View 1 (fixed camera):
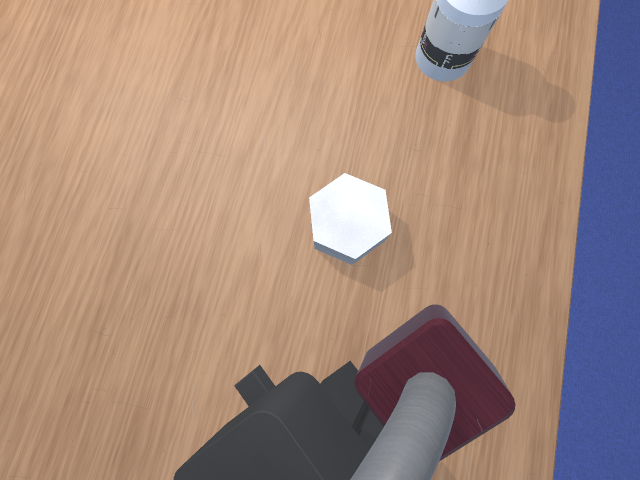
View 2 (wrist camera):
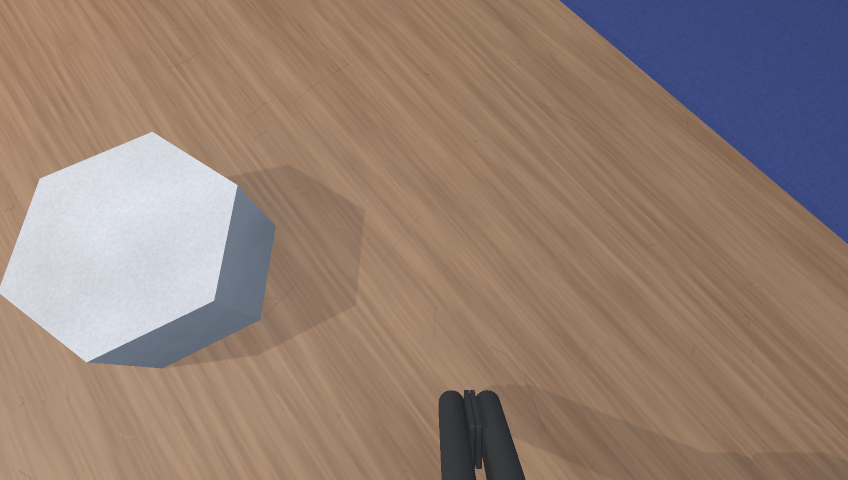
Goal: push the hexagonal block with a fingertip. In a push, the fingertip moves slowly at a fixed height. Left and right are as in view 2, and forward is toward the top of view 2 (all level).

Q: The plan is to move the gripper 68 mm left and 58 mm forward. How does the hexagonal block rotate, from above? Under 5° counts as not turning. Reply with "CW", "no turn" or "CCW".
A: CCW
